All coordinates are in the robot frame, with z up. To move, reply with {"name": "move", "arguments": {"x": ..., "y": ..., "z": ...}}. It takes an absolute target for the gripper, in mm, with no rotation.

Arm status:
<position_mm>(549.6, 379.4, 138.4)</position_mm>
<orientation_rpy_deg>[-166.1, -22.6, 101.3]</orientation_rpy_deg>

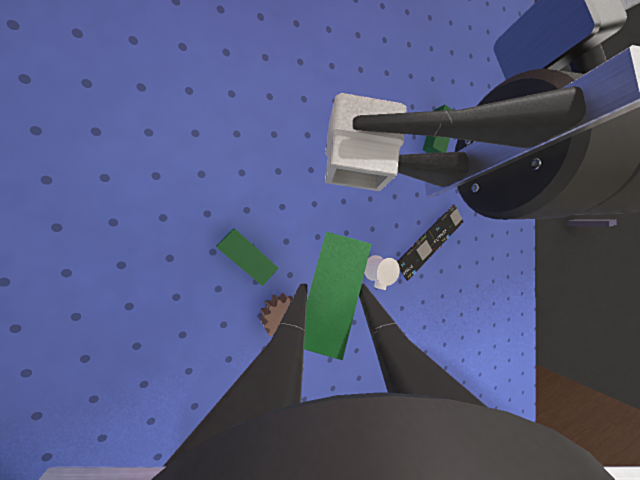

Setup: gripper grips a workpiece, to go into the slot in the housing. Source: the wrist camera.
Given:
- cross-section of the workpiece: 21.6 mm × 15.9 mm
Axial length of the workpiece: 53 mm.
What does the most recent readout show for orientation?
[-166.1, -22.6, 101.3]
